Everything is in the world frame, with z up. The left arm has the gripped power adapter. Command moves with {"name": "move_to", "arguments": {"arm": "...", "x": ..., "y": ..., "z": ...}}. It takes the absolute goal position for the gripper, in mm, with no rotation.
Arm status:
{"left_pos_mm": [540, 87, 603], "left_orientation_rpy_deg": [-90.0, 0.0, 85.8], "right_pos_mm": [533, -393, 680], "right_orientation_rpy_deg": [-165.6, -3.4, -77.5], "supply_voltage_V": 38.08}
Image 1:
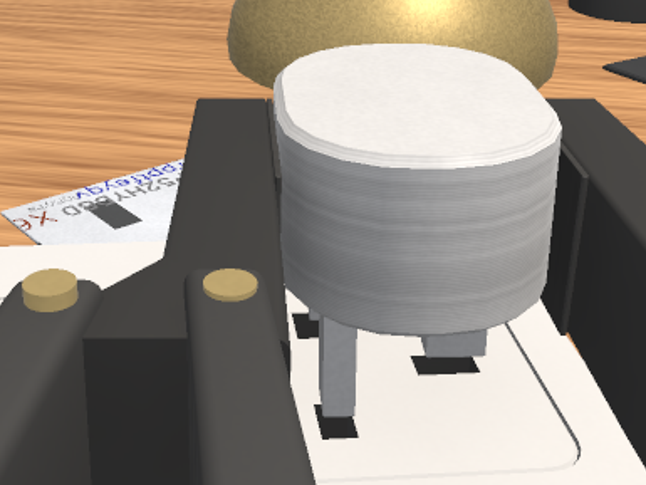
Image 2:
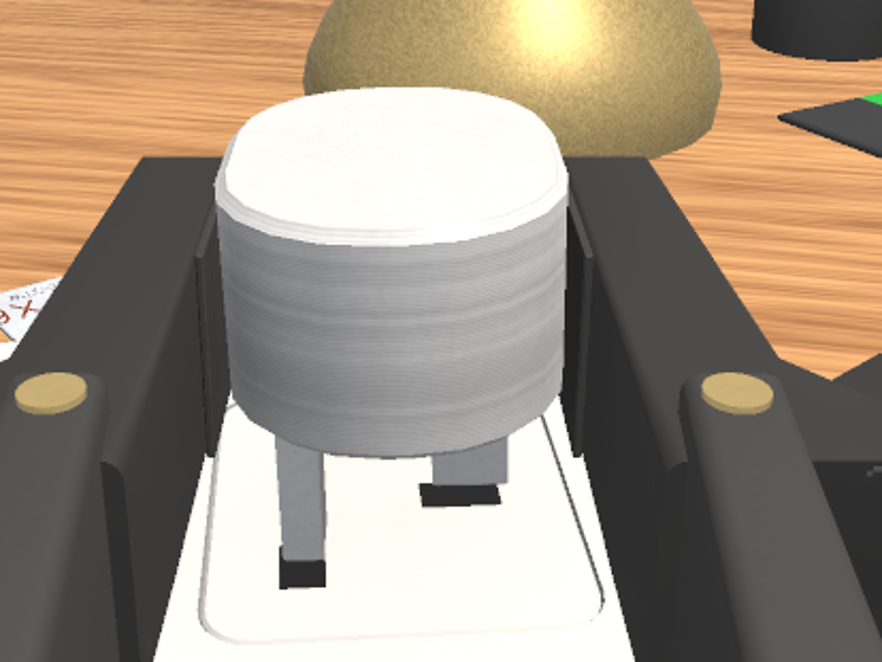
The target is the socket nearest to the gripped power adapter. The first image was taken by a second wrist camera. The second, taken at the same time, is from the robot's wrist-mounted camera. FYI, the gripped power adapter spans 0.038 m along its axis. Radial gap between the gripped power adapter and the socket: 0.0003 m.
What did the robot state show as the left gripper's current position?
[540, 87, 603]
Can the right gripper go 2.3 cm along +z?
{"name": "move_to", "arguments": {"arm": "right", "x": 533, "y": -393, "z": 703}}
